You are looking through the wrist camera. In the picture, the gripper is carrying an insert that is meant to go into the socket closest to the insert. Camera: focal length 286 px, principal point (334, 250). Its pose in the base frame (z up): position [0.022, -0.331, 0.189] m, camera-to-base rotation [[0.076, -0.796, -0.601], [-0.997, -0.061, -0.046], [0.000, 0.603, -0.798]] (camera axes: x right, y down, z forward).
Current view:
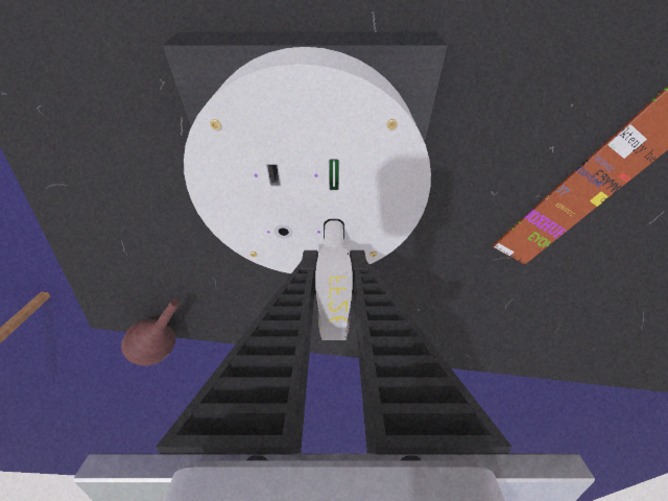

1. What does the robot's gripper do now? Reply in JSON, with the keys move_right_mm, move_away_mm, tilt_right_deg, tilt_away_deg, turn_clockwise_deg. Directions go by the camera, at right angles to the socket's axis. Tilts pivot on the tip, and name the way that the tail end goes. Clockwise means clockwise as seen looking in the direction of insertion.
{"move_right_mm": 0.0, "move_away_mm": 0.0, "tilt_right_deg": 0, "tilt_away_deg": 0, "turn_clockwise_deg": 0}

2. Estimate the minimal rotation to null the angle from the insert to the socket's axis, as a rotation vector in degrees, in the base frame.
[0, 0, 0]

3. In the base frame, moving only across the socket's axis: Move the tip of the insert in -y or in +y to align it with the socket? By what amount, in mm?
0 mm

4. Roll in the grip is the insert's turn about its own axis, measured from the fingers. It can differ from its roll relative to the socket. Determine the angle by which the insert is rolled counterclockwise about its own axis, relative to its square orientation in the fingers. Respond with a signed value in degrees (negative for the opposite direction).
0

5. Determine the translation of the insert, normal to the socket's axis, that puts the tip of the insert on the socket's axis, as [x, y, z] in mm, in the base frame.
[0.0, 0.0, 0.0]

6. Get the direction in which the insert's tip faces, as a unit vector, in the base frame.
[0.15, 0.01, -0.99]

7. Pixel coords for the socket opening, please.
(333, 231)

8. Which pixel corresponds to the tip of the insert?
(333, 231)

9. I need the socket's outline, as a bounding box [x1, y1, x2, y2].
[324, 219, 343, 243]

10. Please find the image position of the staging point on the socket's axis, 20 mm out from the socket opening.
(333, 254)

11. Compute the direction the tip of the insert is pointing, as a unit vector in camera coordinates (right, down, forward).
[0.00, -0.72, 0.70]

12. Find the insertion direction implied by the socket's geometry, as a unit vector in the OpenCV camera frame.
[0.00, -0.72, 0.70]

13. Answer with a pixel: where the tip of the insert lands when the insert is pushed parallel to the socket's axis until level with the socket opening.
(333, 231)

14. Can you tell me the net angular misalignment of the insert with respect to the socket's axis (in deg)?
0
